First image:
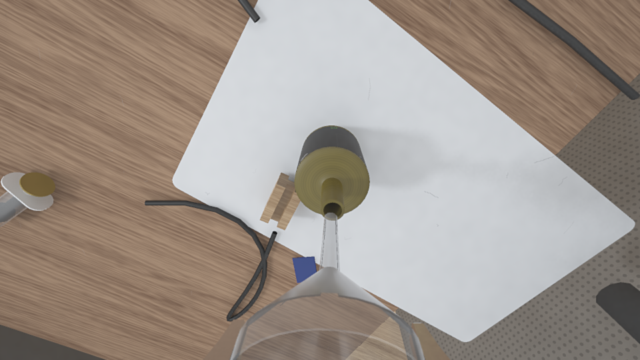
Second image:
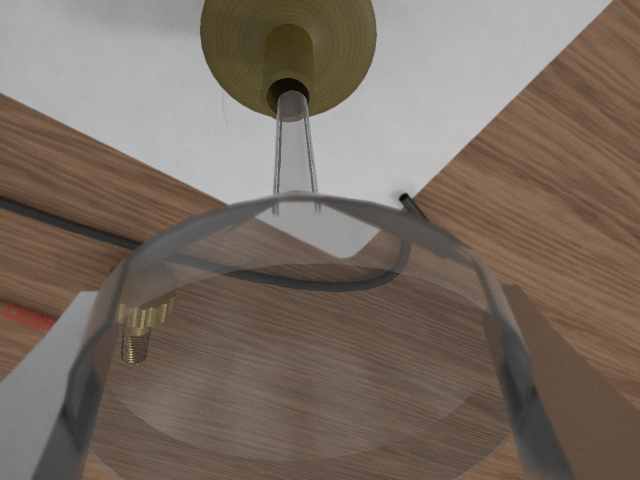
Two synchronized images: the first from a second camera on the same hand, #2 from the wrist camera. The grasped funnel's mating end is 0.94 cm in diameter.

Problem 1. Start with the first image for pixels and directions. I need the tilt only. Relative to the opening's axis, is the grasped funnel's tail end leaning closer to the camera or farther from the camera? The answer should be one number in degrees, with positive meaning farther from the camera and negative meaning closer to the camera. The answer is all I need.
1
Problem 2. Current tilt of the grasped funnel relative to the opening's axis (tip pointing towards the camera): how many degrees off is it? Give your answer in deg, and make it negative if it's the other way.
1
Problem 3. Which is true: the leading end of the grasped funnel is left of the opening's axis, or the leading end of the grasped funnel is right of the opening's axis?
left
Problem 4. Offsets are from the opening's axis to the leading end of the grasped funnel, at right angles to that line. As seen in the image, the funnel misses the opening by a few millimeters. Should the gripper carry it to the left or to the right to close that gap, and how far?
To the right, 1.2 mm
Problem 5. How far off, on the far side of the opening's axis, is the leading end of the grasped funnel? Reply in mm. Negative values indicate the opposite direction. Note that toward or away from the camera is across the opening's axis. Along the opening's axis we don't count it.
1.3
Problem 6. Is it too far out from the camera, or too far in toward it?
Too far out from the camera, 1.3 mm.
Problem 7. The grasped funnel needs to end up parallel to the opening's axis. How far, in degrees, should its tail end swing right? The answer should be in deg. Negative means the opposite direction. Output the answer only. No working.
1
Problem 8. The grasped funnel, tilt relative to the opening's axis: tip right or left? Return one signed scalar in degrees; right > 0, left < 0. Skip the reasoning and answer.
1
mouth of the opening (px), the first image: x=332, y=210
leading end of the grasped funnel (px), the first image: x=330, y=217
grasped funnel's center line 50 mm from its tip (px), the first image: x=329, y=287
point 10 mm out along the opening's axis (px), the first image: x=332, y=220
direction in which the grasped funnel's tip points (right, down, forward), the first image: [0.05, -0.45, 0.89]
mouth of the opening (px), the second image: x=288, y=98
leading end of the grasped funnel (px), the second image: x=292, y=104
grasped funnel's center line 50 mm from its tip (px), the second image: x=297, y=232
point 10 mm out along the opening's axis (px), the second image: x=287, y=117
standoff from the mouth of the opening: 5.8 mm
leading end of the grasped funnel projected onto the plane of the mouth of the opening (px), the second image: x=292, y=93
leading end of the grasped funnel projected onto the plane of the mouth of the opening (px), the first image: x=330, y=212
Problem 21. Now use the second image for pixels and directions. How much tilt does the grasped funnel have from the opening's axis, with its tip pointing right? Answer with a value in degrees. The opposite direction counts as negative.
-1
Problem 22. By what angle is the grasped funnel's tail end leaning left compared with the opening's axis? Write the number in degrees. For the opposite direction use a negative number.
-1
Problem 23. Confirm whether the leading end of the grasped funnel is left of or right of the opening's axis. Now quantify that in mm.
right, 1.1 mm
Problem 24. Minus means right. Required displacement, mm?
1.1 mm
